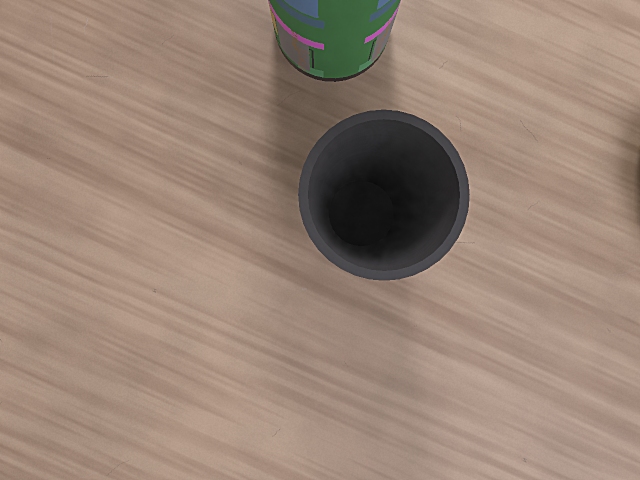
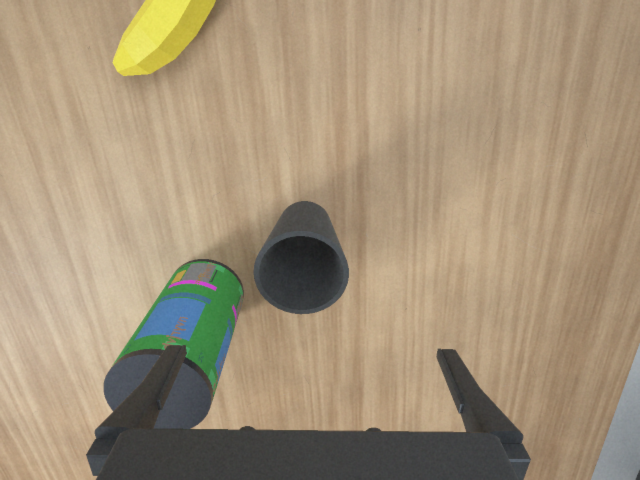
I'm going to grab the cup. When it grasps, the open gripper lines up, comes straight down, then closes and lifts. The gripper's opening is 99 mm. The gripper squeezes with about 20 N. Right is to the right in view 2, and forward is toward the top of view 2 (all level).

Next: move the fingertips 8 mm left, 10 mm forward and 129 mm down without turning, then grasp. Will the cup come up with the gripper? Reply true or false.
false

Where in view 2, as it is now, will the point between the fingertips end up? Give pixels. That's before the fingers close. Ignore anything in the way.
[302, 212]

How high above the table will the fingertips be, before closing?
53 mm

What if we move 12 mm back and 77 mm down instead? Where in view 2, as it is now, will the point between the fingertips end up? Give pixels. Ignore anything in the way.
[313, 277]

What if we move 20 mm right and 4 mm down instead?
[361, 343]
